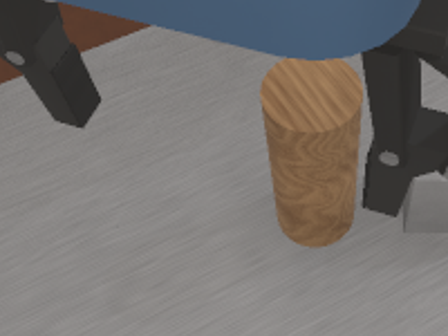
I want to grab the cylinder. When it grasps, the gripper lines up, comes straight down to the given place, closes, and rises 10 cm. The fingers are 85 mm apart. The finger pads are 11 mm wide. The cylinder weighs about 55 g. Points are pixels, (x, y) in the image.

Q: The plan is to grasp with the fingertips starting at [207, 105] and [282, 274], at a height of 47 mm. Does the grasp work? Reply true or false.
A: false
